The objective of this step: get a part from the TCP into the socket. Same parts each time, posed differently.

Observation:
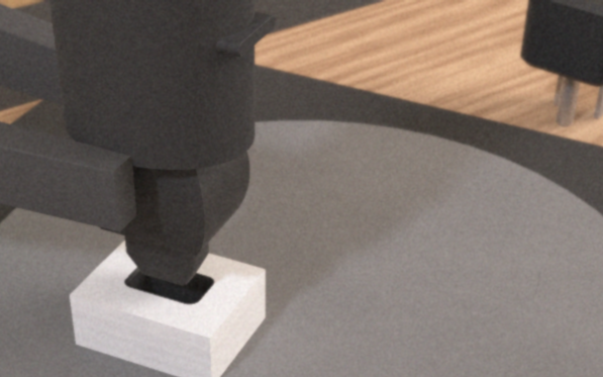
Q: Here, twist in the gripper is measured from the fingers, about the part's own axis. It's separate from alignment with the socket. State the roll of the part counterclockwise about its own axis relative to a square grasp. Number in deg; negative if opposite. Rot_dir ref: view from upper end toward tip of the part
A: 0
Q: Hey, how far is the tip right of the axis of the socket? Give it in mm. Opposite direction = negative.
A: 0.0
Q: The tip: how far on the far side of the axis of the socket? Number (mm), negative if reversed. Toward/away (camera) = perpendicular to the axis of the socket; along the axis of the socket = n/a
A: 0.0
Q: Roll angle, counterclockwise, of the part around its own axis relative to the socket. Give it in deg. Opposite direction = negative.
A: 0
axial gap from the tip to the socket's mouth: 2.2 mm

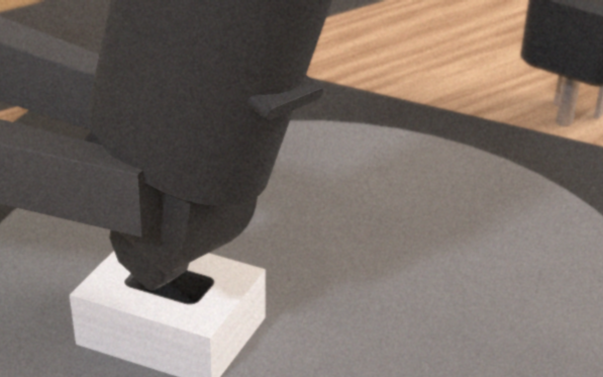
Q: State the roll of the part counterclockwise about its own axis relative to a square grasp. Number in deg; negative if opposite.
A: -17
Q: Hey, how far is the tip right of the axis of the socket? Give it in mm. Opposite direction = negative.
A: -4.4
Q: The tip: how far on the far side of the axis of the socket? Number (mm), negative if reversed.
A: -3.8
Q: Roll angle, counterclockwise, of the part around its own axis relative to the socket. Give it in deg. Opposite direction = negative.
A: -17
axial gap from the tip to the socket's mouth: 5.9 mm

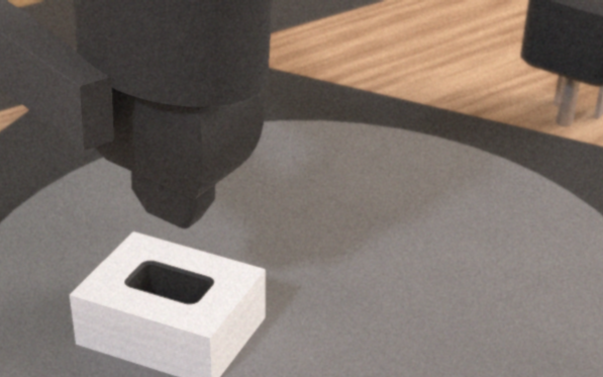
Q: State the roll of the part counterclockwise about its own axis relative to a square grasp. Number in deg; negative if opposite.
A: 17
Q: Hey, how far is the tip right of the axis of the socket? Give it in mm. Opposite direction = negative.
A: 1.4
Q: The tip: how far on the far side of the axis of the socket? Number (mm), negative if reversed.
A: 1.1
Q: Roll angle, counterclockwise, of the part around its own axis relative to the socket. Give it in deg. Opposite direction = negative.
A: -9
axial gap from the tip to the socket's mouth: 14.1 mm

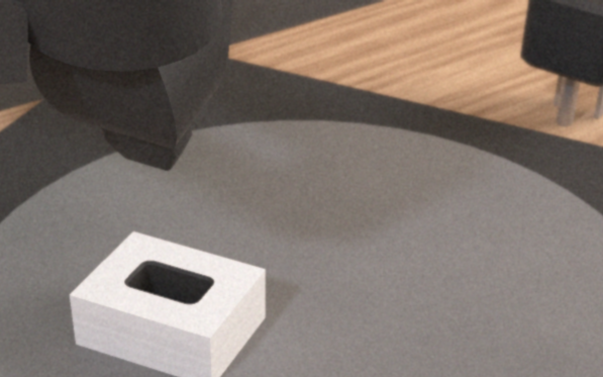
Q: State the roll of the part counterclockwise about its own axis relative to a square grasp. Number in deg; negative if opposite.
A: 31
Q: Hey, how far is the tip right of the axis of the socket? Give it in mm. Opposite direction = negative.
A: -1.4
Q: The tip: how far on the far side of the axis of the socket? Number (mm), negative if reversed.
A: 0.8
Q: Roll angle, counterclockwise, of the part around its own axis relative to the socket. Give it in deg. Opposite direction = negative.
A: -1
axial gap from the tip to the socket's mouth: 26.5 mm

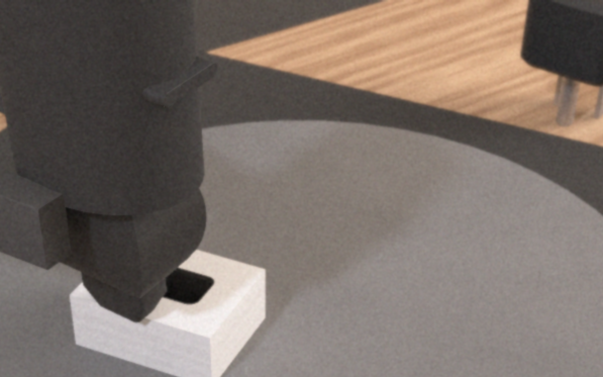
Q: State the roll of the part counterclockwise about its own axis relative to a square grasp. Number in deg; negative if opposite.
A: 0
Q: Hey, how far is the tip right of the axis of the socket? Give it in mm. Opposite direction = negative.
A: -7.9
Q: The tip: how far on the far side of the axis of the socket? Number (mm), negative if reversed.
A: -6.9
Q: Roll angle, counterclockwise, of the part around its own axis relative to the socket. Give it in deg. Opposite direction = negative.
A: -10
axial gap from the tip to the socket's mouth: 0.4 mm

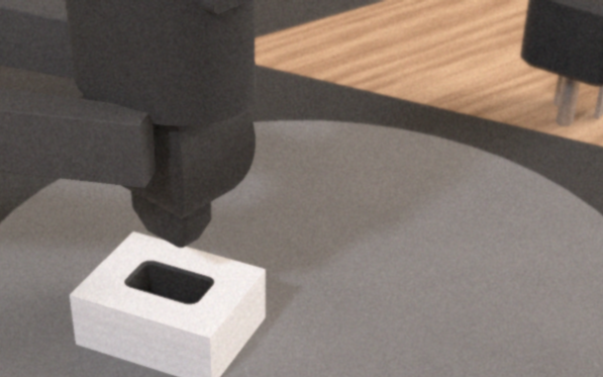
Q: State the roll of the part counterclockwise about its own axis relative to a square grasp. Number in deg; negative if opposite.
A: -27
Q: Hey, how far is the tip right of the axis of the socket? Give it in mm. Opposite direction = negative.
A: 1.1
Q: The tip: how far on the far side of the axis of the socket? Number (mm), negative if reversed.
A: 1.6
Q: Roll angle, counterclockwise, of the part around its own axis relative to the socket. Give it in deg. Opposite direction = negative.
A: -17
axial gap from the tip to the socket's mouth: 9.7 mm

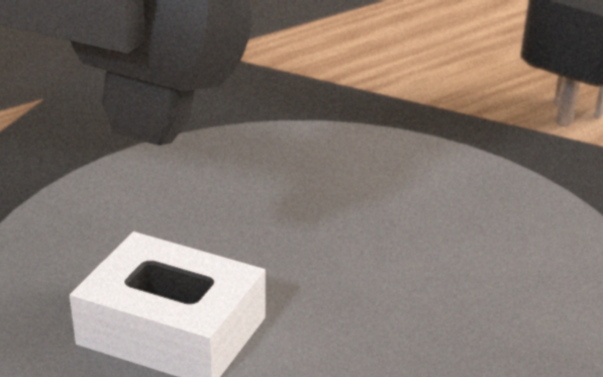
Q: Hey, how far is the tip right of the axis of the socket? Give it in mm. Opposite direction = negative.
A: -3.0
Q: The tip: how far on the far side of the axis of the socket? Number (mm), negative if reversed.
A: 1.8
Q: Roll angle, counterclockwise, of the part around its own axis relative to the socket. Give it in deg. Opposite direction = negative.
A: 0
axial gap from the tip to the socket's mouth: 29.3 mm
